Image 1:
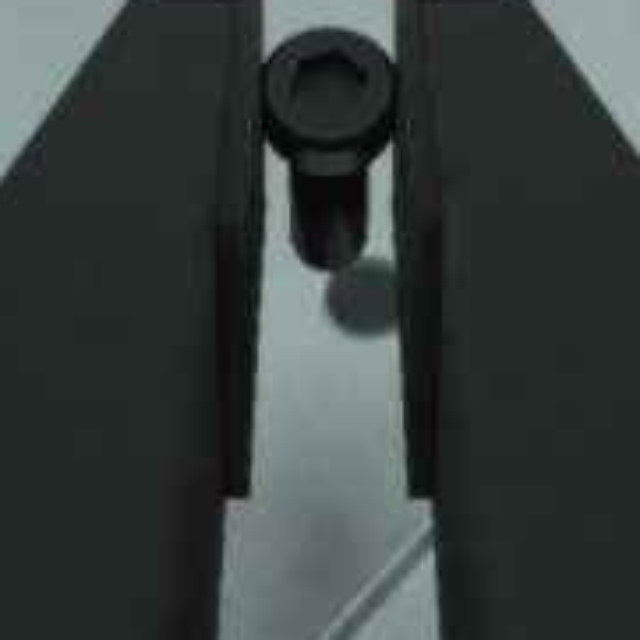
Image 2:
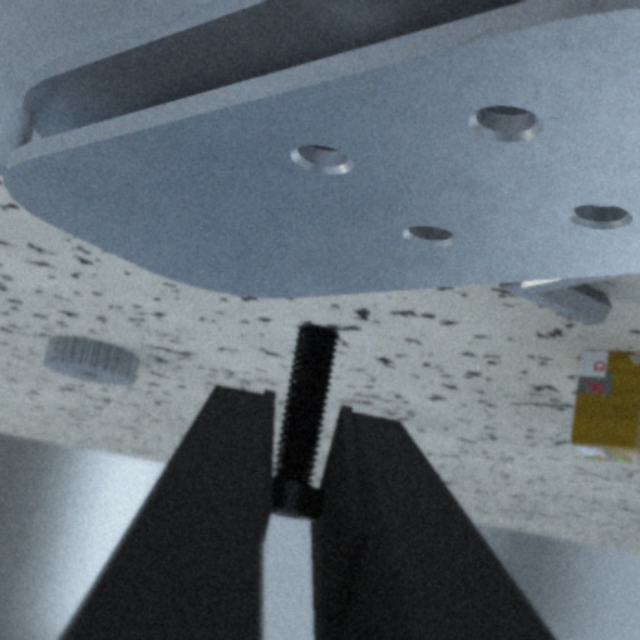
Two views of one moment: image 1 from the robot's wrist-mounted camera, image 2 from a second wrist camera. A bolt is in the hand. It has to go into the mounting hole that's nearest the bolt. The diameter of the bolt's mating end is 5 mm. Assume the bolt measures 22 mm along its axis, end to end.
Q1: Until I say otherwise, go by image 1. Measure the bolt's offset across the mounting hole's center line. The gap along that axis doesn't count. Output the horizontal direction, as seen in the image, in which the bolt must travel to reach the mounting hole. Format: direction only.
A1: right

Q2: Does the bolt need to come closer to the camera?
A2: No.

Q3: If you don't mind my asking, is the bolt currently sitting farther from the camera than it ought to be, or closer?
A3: closer

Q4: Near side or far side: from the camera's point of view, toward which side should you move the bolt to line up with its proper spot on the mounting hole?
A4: Far side
